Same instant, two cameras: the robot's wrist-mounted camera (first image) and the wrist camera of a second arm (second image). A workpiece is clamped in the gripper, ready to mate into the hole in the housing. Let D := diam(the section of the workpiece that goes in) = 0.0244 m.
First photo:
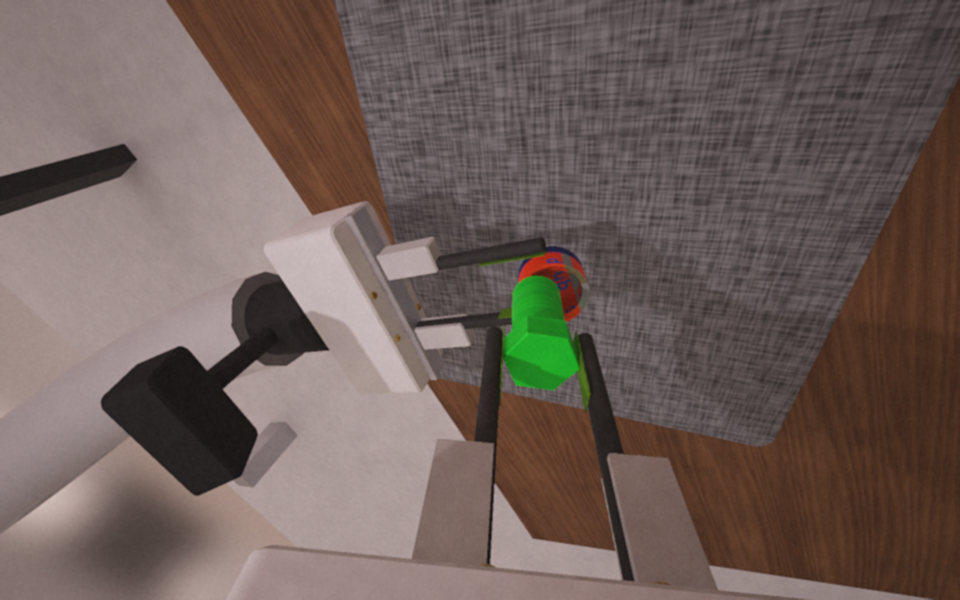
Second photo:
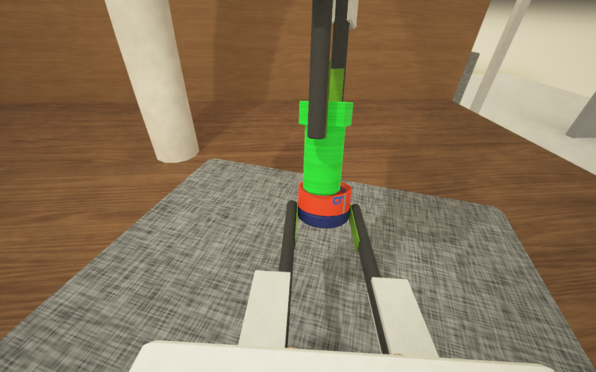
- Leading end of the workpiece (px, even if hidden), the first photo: (535, 294)
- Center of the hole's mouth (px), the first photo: (553, 295)
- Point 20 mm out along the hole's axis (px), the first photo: (557, 316)
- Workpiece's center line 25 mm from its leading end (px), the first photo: (537, 321)
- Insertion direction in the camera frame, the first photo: [0.07, -0.52, 0.85]
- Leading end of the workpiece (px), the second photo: (321, 190)
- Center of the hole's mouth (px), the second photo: (324, 186)
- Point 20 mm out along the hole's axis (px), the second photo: (326, 158)
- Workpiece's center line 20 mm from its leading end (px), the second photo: (323, 160)
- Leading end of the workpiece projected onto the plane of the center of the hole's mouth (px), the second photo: (321, 190)
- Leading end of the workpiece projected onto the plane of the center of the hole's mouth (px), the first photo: (535, 294)
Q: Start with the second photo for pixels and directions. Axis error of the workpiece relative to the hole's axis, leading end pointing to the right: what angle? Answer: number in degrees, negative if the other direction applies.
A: 0.3
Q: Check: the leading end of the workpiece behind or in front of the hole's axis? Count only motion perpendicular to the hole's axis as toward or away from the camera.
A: In front
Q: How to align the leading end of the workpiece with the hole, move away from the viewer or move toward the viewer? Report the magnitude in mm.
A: 9.0 mm away
